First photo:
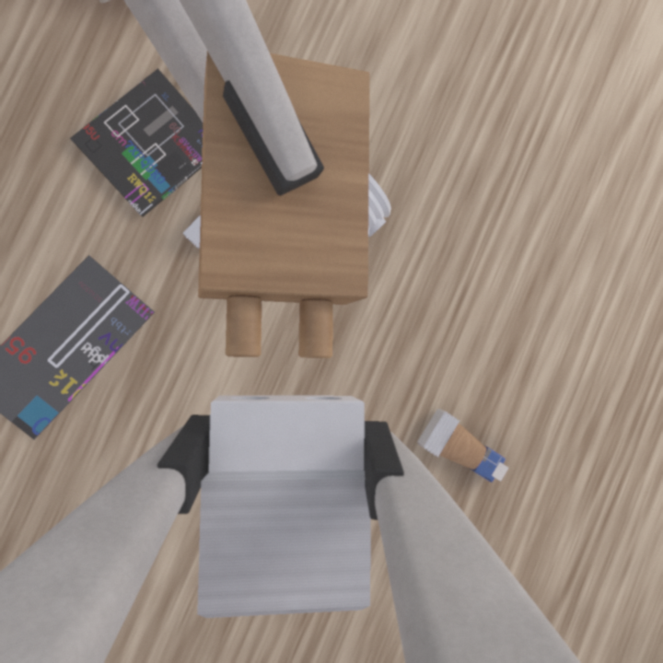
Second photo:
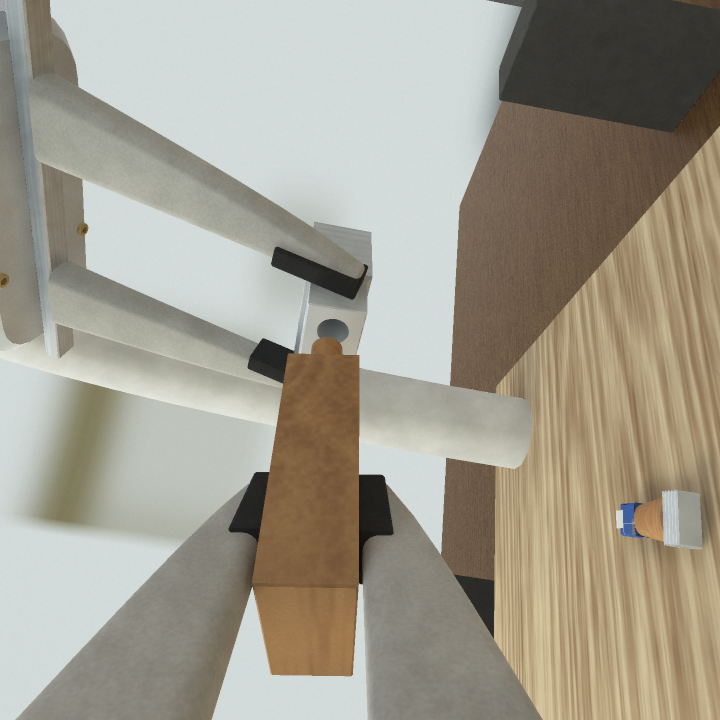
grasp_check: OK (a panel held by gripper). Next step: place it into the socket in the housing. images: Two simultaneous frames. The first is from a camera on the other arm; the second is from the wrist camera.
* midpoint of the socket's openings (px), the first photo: (287, 398)
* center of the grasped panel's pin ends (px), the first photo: (280, 357)
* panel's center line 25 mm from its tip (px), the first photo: (281, 260)
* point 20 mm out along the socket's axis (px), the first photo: (289, 319)
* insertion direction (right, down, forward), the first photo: [-0.01, 1.00, -0.06]
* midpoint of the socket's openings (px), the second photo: (327, 354)
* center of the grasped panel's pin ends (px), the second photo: (327, 372)
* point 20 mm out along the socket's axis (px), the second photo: (324, 401)
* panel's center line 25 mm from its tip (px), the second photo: (322, 437)
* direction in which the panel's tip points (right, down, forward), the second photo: [0.00, -0.65, 0.76]
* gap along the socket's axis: 10.2 mm
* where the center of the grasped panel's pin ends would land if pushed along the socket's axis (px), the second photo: (328, 349)
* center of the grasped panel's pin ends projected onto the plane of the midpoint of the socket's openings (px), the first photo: (279, 398)
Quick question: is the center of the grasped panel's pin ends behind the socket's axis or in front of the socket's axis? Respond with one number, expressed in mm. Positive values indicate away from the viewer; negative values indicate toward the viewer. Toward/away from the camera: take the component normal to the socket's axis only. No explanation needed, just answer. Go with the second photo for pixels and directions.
-2.1
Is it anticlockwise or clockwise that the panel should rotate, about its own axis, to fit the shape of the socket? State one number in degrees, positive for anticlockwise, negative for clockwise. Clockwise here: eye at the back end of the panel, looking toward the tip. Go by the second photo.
-10
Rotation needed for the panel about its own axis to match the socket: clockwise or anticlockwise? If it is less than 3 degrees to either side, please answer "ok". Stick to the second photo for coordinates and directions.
clockwise
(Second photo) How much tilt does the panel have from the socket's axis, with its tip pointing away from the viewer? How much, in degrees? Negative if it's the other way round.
0
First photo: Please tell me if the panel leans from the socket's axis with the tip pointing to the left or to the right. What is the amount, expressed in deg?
0 degrees
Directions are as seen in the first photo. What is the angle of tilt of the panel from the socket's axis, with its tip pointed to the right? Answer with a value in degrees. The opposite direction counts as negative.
0
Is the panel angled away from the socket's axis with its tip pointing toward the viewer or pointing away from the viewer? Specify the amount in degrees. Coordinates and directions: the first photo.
0 degrees
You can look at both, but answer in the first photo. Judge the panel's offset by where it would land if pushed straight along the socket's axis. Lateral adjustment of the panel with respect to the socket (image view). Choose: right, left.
Right
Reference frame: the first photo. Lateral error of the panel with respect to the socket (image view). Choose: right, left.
Left
